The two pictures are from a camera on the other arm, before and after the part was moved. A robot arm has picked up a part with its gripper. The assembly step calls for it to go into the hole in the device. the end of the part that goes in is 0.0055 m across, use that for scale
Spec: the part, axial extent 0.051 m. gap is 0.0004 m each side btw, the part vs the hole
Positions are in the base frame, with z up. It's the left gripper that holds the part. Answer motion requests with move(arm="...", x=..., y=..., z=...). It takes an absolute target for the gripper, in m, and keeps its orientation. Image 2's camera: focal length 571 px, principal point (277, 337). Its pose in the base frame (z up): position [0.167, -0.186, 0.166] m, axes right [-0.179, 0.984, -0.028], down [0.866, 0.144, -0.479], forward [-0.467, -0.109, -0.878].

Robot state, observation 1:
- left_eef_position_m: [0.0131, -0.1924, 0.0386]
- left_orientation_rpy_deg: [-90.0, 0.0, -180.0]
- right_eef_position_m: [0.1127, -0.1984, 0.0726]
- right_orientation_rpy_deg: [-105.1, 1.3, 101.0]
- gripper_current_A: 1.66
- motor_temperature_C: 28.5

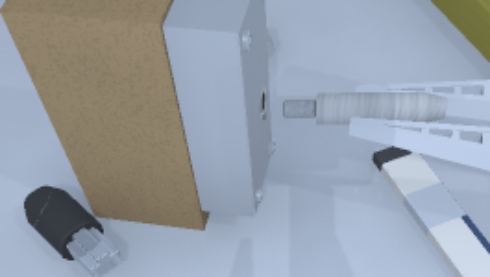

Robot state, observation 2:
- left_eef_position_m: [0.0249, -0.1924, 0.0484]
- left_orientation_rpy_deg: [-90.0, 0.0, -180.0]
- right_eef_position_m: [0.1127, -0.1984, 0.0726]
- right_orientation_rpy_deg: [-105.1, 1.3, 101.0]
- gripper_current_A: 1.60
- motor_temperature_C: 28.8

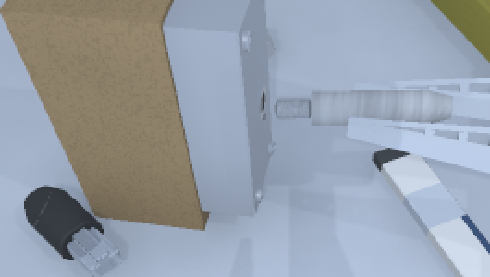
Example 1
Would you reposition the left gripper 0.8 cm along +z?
move(arm="left", x=0.0249, y=-0.1924, z=0.0564)
